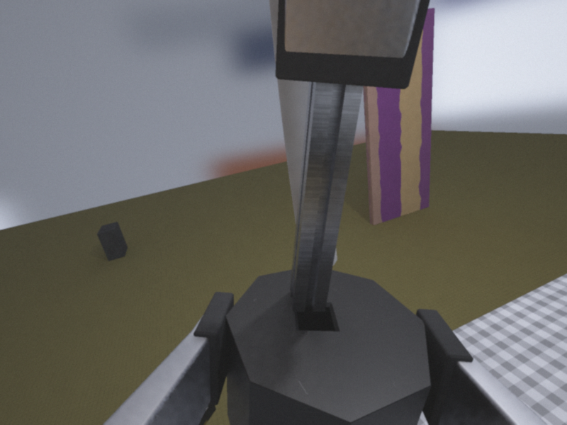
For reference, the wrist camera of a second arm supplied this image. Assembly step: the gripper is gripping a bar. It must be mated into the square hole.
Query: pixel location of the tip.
(306, 300)
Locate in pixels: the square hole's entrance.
(315, 315)
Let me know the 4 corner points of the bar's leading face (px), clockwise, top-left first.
(289, 289), (319, 289), (325, 311), (292, 311)
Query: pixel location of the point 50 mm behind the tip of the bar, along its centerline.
(326, 144)
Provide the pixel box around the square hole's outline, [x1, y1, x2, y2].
[296, 303, 335, 328]
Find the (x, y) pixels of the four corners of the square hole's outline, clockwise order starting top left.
(296, 303), (329, 304), (335, 328), (299, 327)
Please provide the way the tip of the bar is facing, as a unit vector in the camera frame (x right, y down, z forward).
[-0.05, 0.89, 0.45]
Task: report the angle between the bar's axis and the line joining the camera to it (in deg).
48°
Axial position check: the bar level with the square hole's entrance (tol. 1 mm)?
Yes
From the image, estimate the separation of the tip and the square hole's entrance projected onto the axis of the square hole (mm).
0.5 mm
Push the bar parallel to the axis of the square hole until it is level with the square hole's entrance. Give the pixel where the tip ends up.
(306, 301)
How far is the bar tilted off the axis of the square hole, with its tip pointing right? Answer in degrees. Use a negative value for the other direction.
-1
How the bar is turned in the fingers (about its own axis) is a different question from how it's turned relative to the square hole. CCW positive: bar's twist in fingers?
+19°
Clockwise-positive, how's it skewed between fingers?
-19°
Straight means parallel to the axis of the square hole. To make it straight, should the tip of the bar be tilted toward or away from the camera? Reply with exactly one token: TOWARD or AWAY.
TOWARD
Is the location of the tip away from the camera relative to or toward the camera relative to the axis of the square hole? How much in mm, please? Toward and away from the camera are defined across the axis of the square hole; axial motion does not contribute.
Away, 5.9 mm
